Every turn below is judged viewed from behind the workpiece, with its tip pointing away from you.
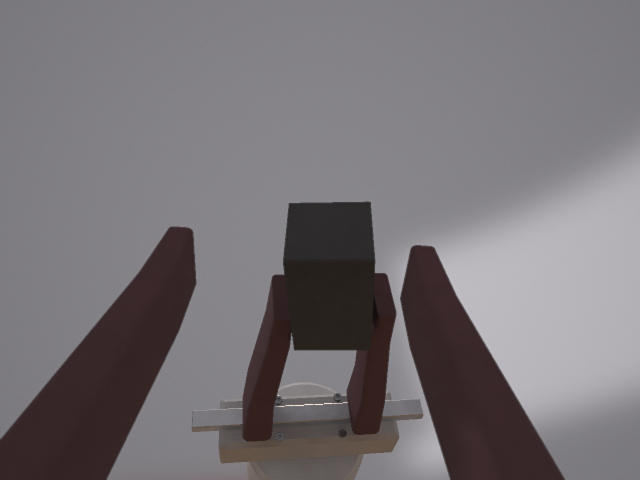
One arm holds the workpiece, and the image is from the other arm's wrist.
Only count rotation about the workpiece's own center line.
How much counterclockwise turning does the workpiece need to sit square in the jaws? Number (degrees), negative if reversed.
-7
